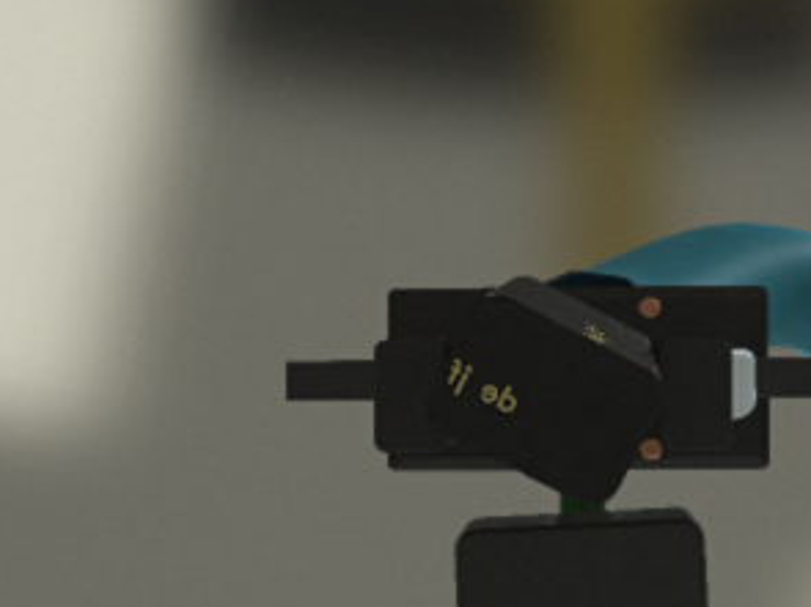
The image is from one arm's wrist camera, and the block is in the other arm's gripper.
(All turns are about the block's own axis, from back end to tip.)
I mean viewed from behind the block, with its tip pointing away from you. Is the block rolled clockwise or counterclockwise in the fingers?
Counterclockwise
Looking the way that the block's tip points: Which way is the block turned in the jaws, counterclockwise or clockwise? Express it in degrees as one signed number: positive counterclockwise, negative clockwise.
28
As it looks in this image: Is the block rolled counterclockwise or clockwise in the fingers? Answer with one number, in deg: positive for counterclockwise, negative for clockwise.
-28
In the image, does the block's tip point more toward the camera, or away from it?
Toward
